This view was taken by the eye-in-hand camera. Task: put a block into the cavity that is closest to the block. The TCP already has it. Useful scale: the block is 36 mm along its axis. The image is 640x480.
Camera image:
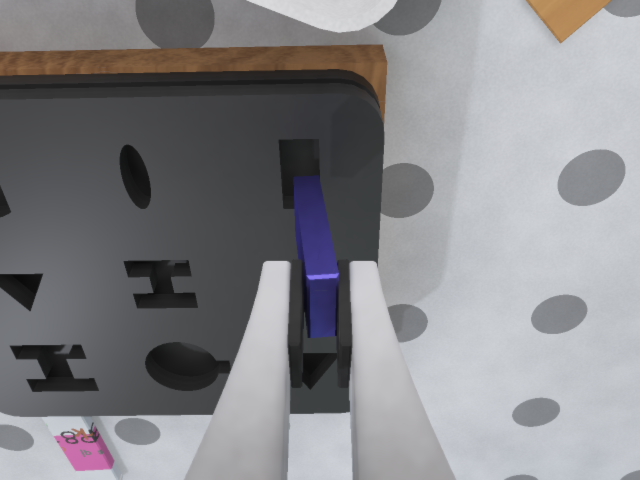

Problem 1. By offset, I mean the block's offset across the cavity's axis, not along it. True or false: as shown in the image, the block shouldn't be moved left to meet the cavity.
False

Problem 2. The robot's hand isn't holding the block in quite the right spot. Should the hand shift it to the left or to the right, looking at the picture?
It should shift it to the left.

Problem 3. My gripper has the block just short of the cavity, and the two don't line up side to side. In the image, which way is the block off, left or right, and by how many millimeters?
Right, 1.8 mm

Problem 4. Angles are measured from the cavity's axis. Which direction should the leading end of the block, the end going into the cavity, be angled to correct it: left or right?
right

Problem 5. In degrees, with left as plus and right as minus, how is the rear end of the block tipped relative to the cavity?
-6°

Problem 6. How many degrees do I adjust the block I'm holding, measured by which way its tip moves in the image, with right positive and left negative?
6°

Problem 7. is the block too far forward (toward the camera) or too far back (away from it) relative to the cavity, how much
too far back, 2.5 mm
